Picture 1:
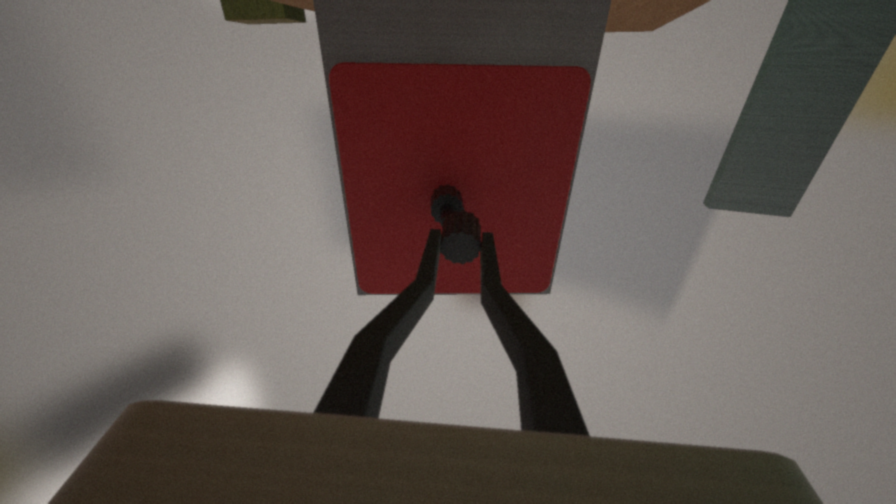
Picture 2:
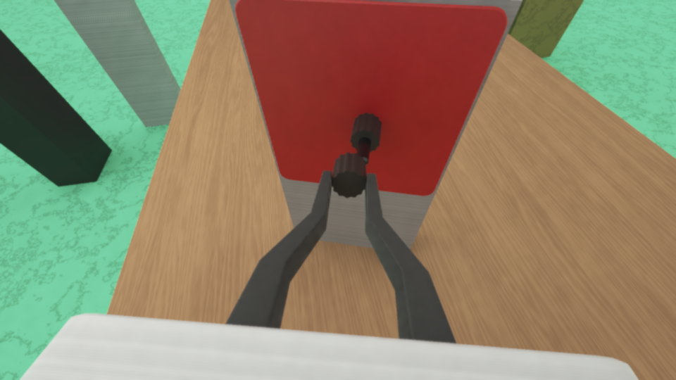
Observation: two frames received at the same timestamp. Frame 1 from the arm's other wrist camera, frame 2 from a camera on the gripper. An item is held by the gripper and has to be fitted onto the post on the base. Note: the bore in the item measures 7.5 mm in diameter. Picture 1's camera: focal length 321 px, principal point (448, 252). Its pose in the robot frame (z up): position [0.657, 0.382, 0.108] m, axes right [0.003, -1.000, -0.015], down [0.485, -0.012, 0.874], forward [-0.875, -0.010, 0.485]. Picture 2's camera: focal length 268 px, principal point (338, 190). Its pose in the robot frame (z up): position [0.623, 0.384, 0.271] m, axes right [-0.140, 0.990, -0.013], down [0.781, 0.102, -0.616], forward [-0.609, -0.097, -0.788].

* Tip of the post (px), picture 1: (448, 223)
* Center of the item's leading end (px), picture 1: (461, 226)
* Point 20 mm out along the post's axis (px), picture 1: (449, 244)
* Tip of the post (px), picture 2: (361, 163)
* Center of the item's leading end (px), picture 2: (349, 165)
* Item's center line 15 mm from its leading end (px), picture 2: (348, 183)
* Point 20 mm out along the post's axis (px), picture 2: (356, 192)
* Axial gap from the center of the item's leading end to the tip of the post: 2.8 mm
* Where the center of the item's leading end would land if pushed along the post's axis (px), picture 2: (350, 162)
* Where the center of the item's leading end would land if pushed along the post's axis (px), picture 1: (461, 223)
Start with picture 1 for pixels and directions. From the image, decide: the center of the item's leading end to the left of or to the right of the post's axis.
Right
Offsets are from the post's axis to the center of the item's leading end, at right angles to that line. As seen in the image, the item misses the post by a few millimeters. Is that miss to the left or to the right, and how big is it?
To the right, 5.9 mm
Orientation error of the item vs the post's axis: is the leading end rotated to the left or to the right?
Right
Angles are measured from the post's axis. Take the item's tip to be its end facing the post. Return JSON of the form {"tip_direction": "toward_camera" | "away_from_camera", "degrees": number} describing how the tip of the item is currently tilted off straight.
{"tip_direction": "toward_camera", "degrees": 10.8}
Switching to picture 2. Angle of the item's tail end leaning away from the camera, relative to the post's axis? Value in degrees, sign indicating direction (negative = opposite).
-12.0
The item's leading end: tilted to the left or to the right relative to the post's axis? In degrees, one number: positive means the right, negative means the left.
-4.5
